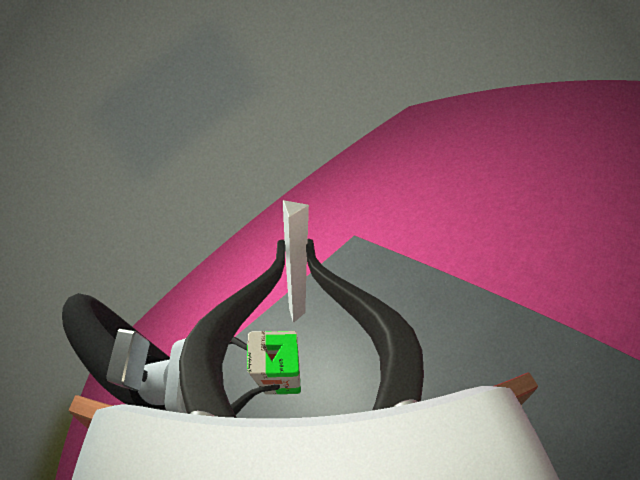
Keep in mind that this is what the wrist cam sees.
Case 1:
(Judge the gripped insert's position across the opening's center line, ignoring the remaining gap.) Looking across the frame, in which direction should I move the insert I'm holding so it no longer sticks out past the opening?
To the left.

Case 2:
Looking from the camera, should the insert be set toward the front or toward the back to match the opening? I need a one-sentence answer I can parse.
It should be set toward the front.

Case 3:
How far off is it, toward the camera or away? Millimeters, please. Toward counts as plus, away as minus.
-17.8 mm

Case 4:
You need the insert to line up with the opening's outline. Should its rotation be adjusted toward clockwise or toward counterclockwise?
It should be adjusted toward counterclockwise.
